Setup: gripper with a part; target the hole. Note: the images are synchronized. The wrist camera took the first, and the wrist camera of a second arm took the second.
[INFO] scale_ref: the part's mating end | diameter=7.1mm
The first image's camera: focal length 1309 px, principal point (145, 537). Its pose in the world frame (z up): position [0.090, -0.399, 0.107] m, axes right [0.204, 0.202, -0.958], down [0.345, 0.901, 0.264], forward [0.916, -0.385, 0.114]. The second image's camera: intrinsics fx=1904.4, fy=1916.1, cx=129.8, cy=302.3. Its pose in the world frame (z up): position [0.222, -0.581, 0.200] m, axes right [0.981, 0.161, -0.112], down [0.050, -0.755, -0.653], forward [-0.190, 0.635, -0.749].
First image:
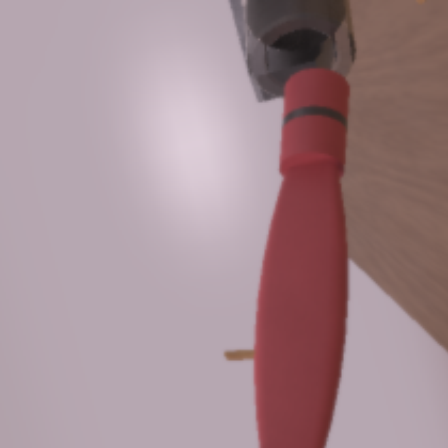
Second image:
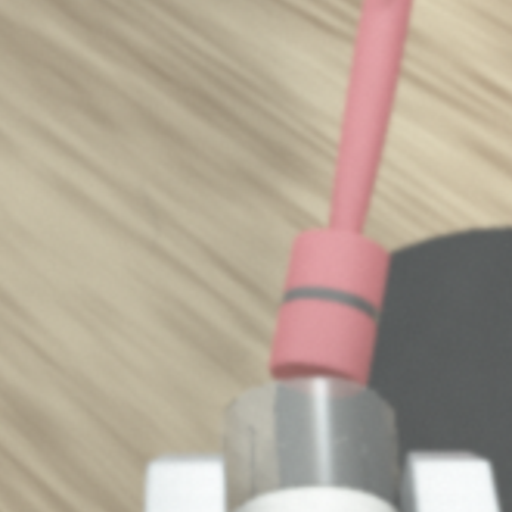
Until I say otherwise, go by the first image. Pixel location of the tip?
(317, 86)

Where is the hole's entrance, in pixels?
(301, 60)

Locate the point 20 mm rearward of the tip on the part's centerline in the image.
(305, 251)

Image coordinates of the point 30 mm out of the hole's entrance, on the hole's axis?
(323, 268)

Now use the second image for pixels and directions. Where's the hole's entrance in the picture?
(306, 417)

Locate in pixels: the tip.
(315, 380)

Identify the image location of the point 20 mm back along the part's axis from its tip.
(363, 132)

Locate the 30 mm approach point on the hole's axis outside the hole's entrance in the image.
(290, 78)

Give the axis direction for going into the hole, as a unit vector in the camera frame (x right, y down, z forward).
[-0.01, 0.85, -0.53]

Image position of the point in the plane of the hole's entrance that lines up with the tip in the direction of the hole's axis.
(318, 425)

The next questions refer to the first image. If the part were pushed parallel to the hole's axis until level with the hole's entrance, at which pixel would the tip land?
(314, 62)

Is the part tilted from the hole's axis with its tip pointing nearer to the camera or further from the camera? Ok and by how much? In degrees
13.8° nearer

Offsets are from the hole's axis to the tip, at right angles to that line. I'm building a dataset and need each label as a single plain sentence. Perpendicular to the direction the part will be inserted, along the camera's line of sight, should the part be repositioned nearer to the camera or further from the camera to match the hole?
It should be repositioned nearer to the camera.

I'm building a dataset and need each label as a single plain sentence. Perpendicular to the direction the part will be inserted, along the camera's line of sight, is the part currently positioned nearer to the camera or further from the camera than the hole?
It is positioned further from the camera.

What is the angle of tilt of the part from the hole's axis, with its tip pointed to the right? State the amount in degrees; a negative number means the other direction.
9.1

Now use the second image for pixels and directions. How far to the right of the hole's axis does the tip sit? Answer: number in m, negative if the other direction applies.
0.001

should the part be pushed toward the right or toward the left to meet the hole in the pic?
toward the left

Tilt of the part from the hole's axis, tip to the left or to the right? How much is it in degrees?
13.2° left

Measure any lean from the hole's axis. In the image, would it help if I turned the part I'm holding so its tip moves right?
Yes
